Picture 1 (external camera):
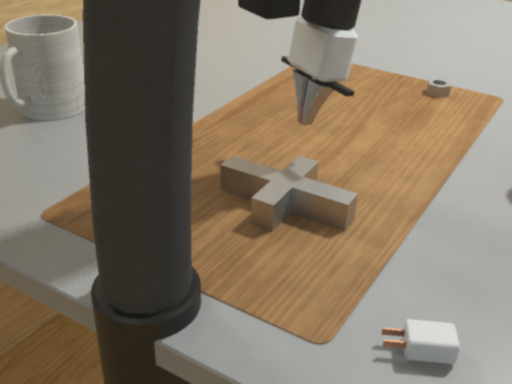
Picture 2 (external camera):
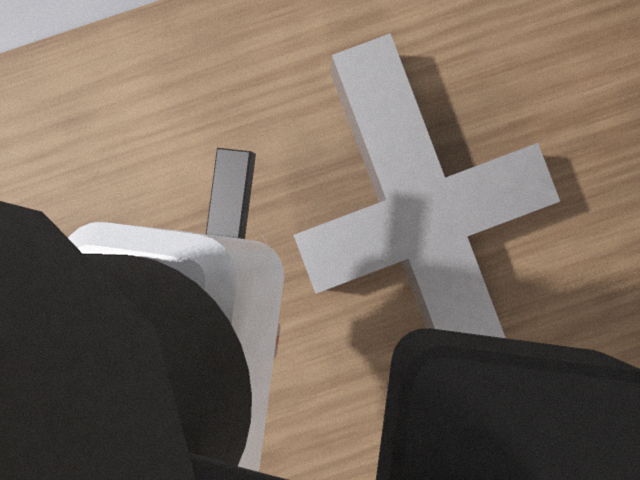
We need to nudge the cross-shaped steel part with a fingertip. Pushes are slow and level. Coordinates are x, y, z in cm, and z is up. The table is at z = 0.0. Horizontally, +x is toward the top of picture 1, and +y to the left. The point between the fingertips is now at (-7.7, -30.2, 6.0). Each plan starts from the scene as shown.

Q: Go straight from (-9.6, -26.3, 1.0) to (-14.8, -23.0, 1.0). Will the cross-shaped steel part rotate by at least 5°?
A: Yes

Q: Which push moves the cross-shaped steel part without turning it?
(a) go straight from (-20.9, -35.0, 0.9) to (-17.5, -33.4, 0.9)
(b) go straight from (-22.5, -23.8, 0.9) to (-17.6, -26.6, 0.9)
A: (b)

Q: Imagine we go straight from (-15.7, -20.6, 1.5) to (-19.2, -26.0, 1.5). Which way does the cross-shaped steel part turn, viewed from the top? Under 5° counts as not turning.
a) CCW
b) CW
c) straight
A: a
